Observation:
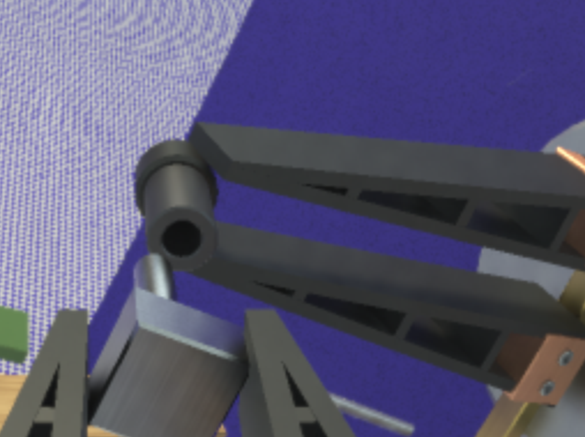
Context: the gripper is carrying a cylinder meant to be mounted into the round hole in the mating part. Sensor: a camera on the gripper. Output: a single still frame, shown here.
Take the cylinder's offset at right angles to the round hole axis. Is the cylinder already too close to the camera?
No
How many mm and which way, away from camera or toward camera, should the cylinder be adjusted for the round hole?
1.6 mm toward the camera.
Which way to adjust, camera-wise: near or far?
Near.
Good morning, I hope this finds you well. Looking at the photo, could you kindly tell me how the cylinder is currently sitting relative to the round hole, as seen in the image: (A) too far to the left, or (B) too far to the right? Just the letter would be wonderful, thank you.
A
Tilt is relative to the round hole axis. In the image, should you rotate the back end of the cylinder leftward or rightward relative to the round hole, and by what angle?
Leftward, 2°
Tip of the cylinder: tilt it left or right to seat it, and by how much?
Right by 2°
